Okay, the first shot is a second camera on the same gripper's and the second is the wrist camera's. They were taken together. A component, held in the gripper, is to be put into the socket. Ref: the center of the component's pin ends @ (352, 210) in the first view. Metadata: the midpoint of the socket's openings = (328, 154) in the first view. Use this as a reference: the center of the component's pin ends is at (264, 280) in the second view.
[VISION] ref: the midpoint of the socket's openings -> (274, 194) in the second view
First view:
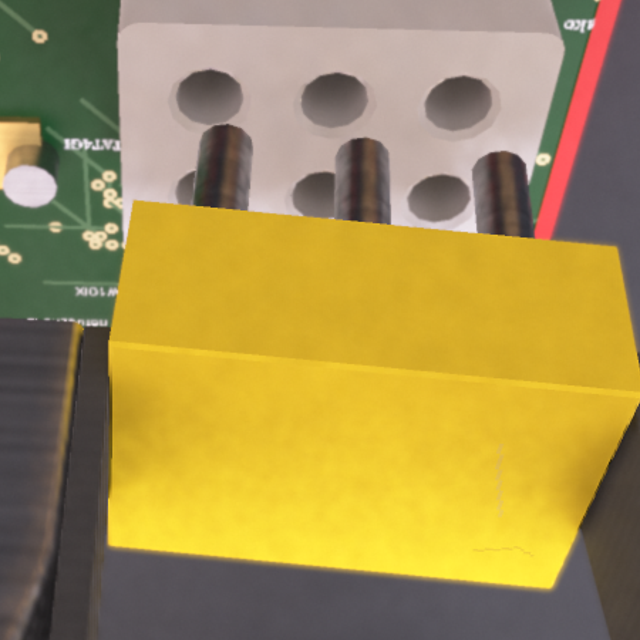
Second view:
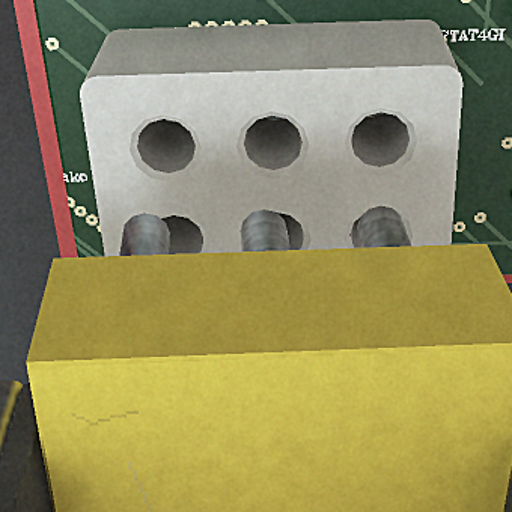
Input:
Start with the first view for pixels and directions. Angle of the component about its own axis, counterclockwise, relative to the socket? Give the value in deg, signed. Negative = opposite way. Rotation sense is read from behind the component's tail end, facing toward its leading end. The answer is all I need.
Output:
-2
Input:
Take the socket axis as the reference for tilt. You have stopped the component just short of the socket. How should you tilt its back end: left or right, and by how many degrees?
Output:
Right, 4°
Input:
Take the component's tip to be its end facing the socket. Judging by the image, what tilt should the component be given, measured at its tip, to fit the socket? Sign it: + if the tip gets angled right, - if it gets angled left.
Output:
-4°
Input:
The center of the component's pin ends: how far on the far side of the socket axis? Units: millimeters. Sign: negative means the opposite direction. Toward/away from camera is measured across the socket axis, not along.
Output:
-3.5
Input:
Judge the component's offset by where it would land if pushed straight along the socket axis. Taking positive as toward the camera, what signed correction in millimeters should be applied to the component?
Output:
-3.5 mm
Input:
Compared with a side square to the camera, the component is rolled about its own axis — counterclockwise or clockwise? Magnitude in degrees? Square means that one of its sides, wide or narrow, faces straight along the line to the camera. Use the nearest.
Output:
8° clockwise
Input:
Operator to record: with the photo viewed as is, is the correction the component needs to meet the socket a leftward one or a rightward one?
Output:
Leftward
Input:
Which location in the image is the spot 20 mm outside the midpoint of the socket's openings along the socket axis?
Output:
(341, 297)
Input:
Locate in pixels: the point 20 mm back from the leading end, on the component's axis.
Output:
(351, 374)
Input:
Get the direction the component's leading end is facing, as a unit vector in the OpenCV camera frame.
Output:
[0.07, -0.75, 0.66]
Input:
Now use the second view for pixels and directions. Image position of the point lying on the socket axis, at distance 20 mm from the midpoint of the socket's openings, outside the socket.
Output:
(273, 287)
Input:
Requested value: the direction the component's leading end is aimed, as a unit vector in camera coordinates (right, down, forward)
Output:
[-0.07, -0.54, 0.84]
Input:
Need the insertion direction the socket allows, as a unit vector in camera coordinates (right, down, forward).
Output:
[0.00, -0.55, 0.84]
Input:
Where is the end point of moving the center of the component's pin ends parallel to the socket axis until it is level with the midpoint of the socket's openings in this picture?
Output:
(266, 223)
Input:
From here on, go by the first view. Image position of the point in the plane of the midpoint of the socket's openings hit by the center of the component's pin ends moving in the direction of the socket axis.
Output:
(344, 124)
